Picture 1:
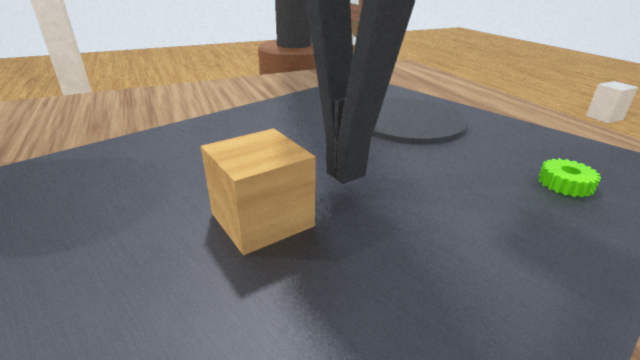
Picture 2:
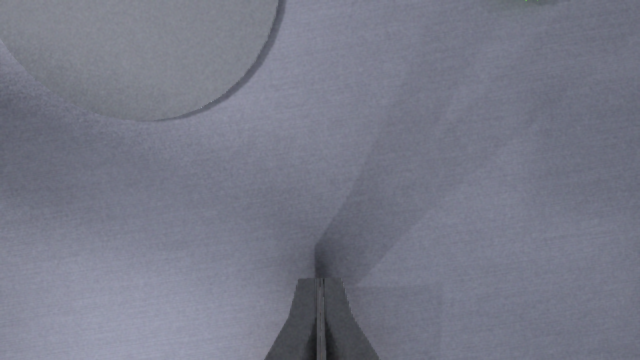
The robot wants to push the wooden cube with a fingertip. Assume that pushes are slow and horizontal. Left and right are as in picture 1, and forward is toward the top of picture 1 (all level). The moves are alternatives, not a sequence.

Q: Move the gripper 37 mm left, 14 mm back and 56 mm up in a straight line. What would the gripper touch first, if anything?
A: Nothing

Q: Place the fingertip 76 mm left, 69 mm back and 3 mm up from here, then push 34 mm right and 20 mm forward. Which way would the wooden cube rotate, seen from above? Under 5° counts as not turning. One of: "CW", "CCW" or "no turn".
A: CCW

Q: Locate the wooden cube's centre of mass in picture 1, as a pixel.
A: (259, 187)

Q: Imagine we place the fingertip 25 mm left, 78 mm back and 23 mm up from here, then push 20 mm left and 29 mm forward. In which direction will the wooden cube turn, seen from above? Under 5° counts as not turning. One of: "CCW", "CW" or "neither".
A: CW

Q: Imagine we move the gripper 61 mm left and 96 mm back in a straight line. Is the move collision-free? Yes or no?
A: No

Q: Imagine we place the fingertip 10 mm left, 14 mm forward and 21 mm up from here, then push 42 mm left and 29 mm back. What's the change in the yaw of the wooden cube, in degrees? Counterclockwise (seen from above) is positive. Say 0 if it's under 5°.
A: 37

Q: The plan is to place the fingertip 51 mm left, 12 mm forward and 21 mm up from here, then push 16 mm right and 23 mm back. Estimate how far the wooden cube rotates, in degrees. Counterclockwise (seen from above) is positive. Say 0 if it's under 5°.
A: -21

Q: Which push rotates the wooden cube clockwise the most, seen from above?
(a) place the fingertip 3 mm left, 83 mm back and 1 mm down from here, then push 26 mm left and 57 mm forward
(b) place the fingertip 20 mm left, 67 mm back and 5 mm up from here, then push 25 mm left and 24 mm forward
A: (b)

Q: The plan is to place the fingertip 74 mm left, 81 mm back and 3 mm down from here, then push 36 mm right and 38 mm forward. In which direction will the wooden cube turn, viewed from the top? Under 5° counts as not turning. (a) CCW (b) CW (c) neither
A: a

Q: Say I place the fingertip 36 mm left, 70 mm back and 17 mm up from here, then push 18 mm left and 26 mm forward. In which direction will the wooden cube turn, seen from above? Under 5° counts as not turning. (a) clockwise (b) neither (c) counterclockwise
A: a
